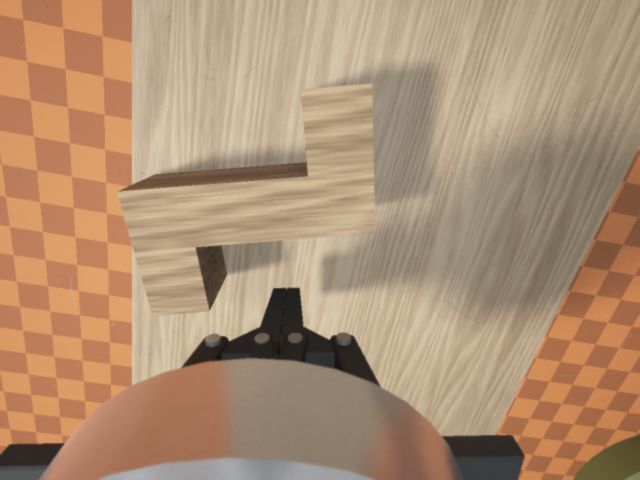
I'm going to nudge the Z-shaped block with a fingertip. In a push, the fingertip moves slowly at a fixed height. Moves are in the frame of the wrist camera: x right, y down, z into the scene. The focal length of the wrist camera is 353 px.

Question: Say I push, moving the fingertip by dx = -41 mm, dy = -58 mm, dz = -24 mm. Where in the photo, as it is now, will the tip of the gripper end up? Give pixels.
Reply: (164, 155)

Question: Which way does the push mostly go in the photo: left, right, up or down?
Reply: up

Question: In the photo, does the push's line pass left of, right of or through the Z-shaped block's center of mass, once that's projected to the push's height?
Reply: Left of it

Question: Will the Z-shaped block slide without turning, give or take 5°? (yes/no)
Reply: no

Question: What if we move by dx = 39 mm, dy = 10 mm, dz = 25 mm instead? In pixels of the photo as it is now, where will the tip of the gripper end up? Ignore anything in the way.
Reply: (370, 318)

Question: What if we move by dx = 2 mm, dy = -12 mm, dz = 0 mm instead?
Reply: (291, 280)

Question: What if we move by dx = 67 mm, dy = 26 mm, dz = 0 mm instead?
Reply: (445, 369)
